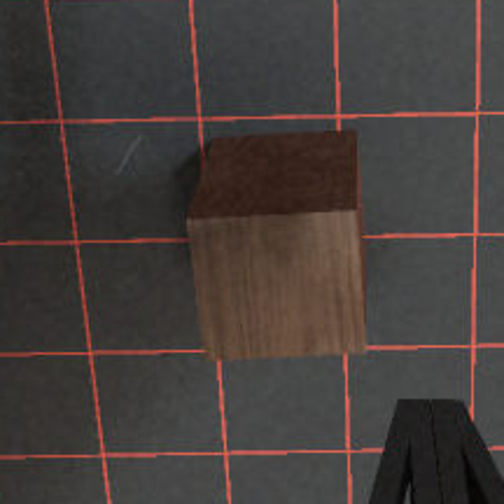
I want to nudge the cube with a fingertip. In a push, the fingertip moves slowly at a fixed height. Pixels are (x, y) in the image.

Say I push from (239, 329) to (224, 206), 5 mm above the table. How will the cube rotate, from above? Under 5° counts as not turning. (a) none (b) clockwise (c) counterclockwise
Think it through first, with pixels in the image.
In the image, it goes mostly up.
The center of mass is at (285, 238). Projected to the push's height, it's at (289, 206).
The push's line passes left of the center of mass.
Pushing up, left of the center of mass, turns it clockwise.
Answer: b
